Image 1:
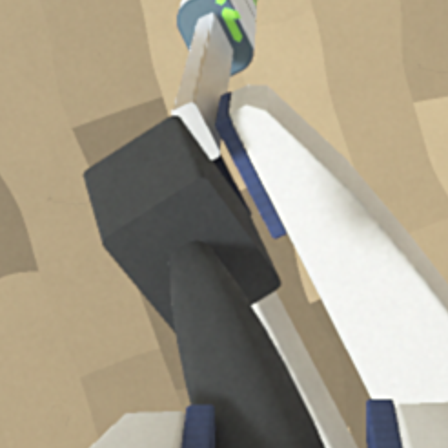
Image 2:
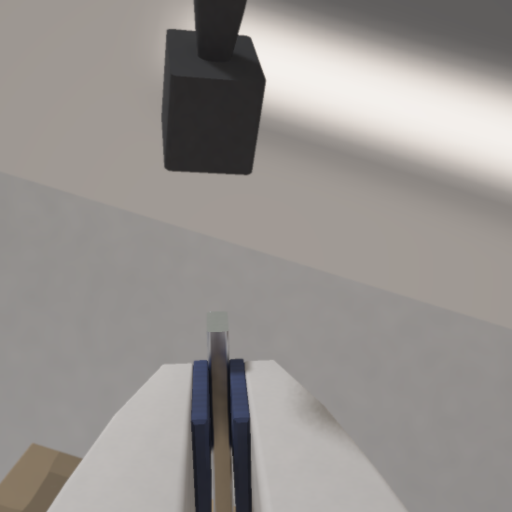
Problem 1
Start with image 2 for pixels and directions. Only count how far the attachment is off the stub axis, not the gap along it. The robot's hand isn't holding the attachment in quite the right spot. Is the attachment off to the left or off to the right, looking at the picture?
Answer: It's off to the left.
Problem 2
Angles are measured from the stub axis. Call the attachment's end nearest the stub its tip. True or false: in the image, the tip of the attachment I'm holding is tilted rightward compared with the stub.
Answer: False
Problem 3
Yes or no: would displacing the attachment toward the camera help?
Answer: Yes
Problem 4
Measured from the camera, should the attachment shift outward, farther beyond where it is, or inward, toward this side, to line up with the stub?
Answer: Inward
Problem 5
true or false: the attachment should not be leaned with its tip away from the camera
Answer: true
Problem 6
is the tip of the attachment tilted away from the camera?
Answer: yes
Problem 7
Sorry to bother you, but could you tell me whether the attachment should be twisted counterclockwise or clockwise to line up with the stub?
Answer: Clockwise
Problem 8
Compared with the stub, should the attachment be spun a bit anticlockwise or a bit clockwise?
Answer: clockwise
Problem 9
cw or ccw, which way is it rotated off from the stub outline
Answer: ccw
